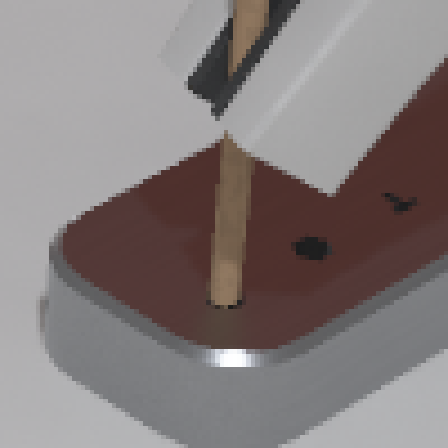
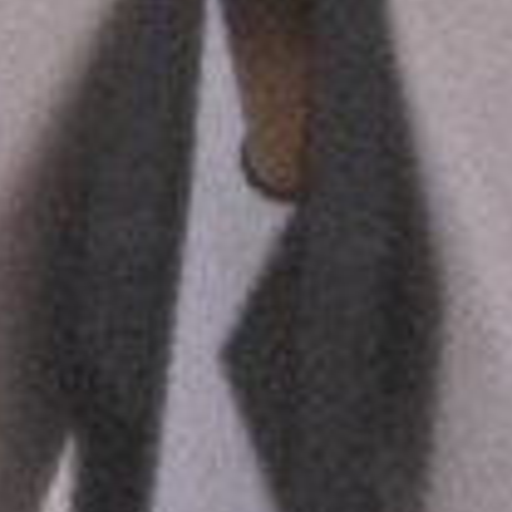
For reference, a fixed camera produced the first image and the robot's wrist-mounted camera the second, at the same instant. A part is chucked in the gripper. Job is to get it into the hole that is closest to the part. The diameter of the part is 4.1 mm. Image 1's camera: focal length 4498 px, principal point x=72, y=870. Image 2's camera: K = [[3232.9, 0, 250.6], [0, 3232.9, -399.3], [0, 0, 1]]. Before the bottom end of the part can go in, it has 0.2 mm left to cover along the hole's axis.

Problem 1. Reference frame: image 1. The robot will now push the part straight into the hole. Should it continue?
Yes. It's lined up and straight, so slide it straight in.
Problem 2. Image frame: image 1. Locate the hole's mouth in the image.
x=225, y=297
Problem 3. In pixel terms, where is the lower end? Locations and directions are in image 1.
x=223, y=296
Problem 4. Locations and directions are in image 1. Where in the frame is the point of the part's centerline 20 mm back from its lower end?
x=236, y=165
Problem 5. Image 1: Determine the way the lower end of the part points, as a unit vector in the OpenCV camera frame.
[-0.06, 0.74, 0.67]
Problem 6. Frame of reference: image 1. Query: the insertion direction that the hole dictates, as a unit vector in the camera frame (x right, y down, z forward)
[-0.06, 0.74, 0.67]
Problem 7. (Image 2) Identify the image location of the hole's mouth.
x=288, y=154
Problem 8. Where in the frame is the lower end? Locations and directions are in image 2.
x=289, y=150
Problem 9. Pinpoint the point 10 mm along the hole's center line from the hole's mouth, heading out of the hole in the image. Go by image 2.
x=279, y=107
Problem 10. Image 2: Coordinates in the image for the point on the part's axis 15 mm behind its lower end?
x=277, y=77
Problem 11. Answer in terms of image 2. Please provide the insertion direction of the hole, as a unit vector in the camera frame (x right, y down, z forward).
[0.06, 0.39, 0.92]
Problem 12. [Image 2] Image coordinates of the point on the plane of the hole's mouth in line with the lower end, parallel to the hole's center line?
x=289, y=151
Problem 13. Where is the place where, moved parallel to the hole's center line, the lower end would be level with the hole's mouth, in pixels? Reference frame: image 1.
x=223, y=297
